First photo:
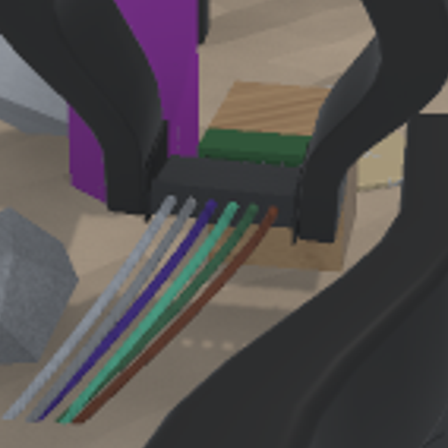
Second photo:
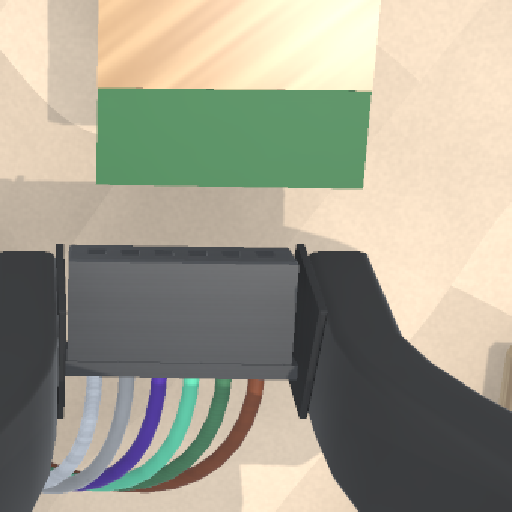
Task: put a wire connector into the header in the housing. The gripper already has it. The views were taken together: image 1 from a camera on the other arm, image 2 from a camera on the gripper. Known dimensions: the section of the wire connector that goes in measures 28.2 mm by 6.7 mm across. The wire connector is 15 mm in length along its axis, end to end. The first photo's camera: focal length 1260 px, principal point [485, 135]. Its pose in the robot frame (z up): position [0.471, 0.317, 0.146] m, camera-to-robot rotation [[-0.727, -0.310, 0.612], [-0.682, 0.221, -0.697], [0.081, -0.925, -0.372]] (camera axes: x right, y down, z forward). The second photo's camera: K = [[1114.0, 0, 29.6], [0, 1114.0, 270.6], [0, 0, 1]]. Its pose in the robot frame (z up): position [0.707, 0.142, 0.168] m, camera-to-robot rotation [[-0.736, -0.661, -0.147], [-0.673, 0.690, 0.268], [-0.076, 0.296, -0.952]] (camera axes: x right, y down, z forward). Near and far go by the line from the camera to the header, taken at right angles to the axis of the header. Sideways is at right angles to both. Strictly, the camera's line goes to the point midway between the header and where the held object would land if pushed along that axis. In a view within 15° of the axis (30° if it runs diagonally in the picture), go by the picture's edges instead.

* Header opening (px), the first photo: [268, 174]
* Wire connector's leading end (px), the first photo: [237, 175]
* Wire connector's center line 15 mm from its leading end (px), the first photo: [222, 204]
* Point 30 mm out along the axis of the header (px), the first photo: [242, 234]
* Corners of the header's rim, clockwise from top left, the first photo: [204, 155], [332, 165], [331, 194], [204, 184]
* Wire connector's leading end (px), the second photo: [181, 253]
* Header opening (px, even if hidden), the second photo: [224, 177]
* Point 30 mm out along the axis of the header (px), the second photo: [212, 397]
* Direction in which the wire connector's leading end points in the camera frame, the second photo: [0.00, -0.95, -0.30]
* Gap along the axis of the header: 9.0 mm
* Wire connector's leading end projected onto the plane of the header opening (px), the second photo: [184, 182]
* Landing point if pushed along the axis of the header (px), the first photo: [245, 158]

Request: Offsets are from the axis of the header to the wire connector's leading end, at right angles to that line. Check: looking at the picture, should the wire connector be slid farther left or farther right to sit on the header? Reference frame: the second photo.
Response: Farther right

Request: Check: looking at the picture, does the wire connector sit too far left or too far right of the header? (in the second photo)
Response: Too far left

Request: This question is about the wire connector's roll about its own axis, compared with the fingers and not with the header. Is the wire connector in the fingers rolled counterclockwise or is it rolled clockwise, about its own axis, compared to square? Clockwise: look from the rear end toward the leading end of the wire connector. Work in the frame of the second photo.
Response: Counterclockwise

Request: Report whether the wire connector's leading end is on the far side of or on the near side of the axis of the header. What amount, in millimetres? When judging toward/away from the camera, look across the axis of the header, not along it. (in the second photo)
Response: Near side, 3.9 mm

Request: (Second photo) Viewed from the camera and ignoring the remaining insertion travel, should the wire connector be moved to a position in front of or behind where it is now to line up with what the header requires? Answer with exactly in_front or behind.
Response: behind

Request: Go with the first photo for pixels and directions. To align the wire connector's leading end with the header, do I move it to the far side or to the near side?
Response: Far side

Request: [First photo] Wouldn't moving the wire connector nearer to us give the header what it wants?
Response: No

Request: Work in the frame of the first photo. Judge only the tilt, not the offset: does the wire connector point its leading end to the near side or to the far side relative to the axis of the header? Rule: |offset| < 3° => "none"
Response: none

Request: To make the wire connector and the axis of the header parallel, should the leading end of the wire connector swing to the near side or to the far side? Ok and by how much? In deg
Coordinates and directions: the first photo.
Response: 0.0°
